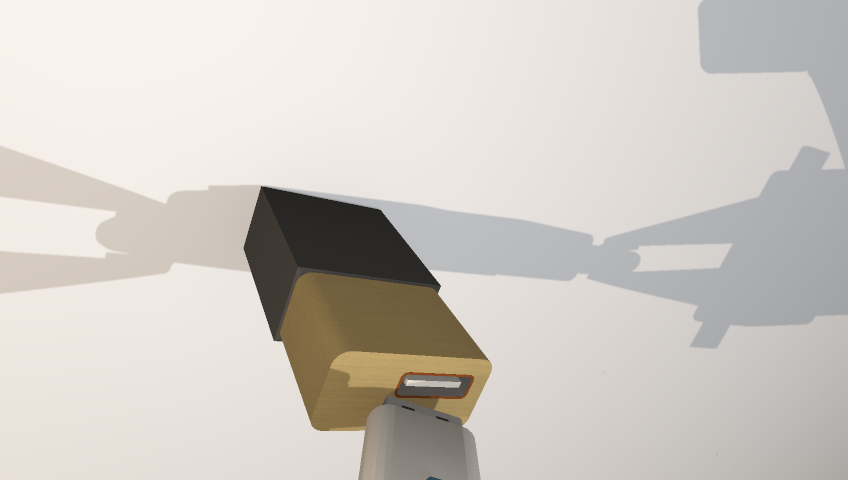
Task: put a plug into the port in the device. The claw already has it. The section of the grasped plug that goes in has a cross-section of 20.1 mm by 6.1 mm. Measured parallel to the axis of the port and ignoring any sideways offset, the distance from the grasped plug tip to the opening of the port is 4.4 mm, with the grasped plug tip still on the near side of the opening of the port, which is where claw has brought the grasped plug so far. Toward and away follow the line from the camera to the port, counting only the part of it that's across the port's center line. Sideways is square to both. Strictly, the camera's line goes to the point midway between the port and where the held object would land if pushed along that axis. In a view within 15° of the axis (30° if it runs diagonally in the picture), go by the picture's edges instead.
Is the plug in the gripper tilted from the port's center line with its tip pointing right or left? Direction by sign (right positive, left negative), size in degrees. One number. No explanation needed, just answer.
+16
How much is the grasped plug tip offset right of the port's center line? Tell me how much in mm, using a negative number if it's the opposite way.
-6.9
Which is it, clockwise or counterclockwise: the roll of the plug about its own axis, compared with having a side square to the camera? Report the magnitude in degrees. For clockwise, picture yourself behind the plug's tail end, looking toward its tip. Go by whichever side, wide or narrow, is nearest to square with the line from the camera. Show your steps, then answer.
Across its tip, its midline runs from (382, 404) to (458, 428)
Square to the camera, that would run from (380, 416) to (461, 416)
So it's rolled about 20° clockwise
So: Clockwise, 20°
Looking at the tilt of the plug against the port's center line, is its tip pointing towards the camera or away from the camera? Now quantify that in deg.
Away, 21°
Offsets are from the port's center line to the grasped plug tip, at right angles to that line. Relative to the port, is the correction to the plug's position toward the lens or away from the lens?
Toward the lens
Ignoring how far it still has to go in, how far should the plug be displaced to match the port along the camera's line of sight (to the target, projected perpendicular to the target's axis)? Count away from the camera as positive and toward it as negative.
-1.6 mm
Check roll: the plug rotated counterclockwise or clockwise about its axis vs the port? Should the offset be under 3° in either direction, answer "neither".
neither
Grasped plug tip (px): (420, 416)
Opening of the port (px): (435, 386)
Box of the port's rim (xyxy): [395, 374, 472, 396]
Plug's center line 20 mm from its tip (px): (421, 470)
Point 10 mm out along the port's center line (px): (452, 413)
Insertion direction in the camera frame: [-0.39, -0.46, 0.80]
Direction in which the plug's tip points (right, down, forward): [-0.01, -0.30, 0.95]
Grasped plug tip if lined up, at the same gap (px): (442, 397)
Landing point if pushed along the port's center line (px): (414, 404)
